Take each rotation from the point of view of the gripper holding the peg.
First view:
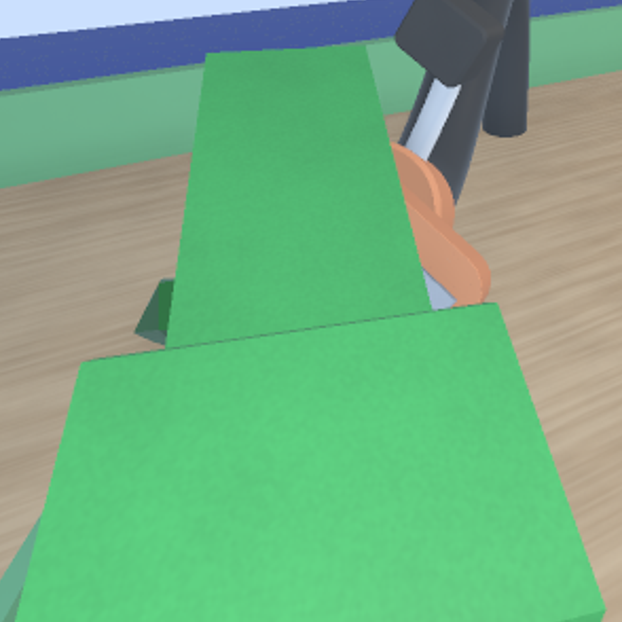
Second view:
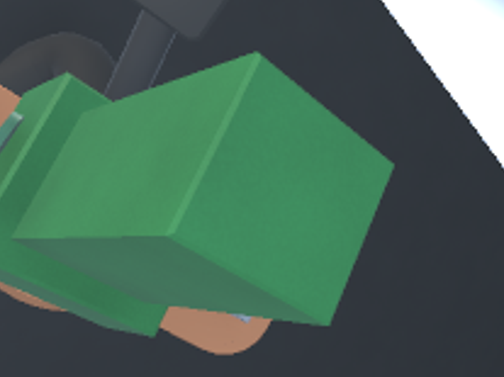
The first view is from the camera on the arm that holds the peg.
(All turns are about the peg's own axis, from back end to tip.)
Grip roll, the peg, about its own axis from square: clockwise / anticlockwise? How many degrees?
Clockwise, 4 degrees
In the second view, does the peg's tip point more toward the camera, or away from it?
Toward
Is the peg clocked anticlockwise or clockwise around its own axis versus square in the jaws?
Clockwise
